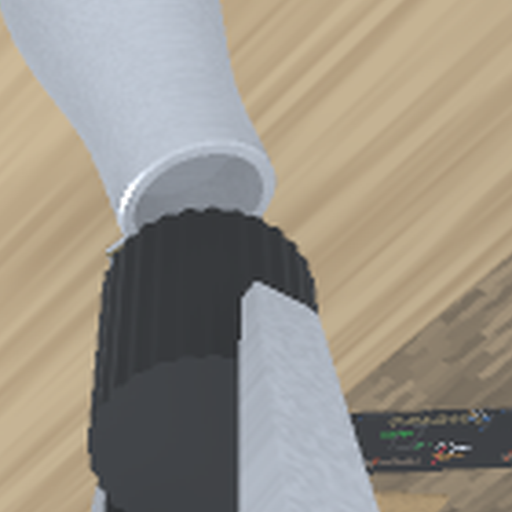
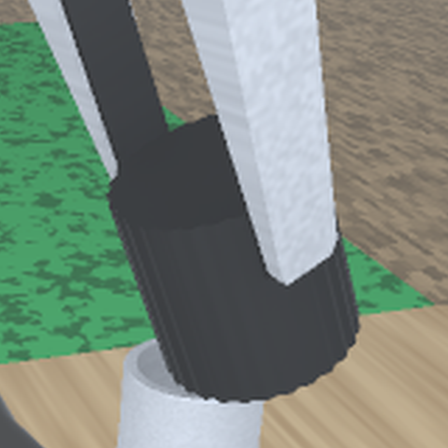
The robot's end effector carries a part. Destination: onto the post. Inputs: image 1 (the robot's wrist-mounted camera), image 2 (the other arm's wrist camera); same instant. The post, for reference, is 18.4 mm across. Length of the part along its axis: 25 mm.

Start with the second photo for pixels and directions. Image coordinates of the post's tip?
(195, 365)

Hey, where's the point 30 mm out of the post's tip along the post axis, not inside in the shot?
(216, 139)

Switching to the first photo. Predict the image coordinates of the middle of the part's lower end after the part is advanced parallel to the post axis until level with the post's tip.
(191, 253)

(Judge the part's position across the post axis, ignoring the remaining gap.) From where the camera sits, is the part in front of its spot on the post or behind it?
behind

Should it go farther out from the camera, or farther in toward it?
Farther in toward the camera, 7.7 mm.

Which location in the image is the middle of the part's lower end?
(208, 296)

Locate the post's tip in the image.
(199, 203)

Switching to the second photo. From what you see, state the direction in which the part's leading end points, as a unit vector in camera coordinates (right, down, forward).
[0.36, 0.73, 0.58]

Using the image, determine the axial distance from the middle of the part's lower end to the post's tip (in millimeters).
6.5

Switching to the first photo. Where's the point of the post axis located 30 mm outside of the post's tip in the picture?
(292, 419)

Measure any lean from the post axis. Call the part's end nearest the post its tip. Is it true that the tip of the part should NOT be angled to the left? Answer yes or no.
no

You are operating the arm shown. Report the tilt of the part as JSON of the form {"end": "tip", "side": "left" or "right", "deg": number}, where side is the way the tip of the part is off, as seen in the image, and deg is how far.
{"end": "tip", "side": "right", "deg": 13}

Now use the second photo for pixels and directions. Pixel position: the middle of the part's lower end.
(260, 337)

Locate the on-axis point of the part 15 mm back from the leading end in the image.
(231, 239)

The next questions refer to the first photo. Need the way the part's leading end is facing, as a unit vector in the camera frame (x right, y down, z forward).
[0.00, -0.48, 0.87]

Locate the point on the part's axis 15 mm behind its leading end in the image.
(209, 384)

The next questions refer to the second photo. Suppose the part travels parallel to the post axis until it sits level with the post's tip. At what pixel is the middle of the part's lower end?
(254, 383)

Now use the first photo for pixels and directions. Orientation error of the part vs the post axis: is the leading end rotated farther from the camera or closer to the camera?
Farther

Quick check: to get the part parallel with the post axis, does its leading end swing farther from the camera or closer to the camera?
Closer

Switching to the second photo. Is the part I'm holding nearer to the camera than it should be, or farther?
It's nearer than it should be.

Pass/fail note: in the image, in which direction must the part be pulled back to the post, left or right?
Left

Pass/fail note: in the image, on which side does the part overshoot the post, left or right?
Right

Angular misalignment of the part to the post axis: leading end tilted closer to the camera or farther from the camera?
Farther
